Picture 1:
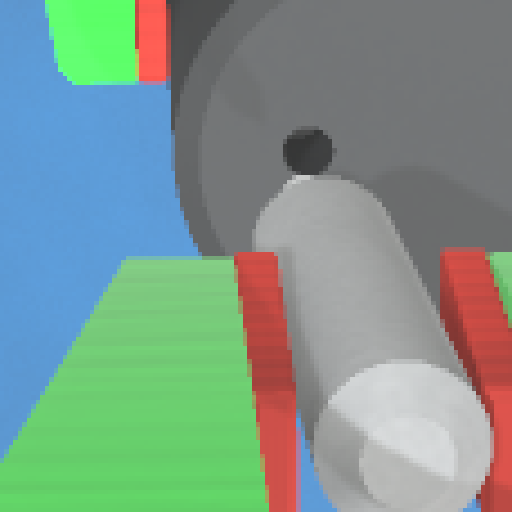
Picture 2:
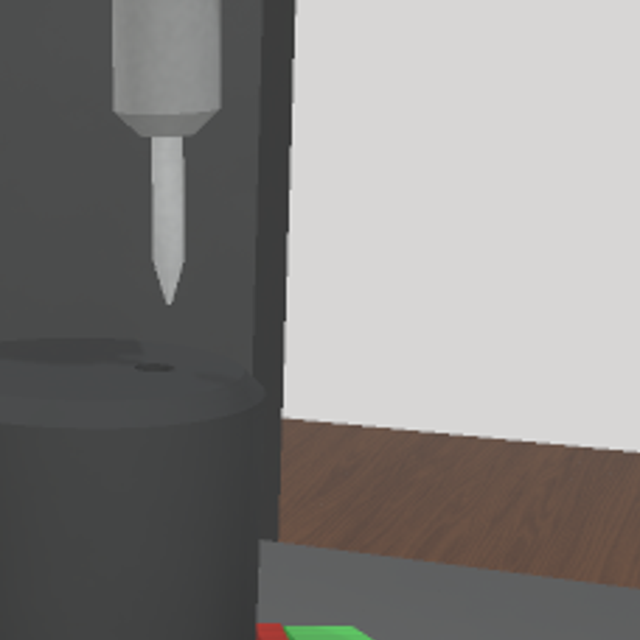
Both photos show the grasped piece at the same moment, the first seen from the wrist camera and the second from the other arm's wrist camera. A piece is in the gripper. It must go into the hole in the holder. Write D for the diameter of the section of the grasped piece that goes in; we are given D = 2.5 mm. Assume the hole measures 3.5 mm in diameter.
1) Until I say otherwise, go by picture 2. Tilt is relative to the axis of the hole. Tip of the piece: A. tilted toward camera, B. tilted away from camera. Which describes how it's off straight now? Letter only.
B
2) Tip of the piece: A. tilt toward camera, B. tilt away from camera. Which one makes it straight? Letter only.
A
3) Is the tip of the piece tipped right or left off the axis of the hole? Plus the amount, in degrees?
2° right
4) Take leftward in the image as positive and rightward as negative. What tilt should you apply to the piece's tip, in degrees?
2°
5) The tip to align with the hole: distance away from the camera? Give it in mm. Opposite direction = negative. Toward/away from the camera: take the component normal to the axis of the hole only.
-0.4
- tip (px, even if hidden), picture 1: (297, 178)
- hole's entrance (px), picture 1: (308, 151)
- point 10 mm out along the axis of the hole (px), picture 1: (318, 194)
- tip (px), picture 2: (169, 304)
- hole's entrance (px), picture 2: (155, 367)
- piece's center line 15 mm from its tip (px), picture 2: (167, 124)
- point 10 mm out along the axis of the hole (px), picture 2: (158, 249)
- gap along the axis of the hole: 5.4 mm
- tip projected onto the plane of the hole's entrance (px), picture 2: (167, 367)
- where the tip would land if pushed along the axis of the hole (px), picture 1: (292, 156)
